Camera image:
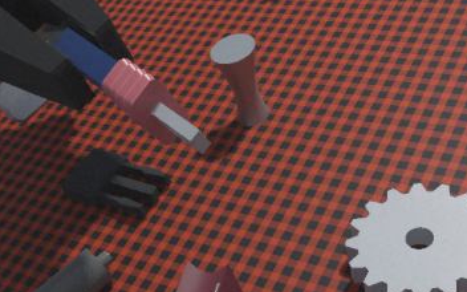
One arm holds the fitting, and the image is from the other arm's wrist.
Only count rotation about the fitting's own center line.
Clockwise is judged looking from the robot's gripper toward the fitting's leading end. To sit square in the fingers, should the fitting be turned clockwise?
no
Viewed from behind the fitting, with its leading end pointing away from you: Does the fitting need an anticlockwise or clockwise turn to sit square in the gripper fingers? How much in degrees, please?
anticlockwise, 10°
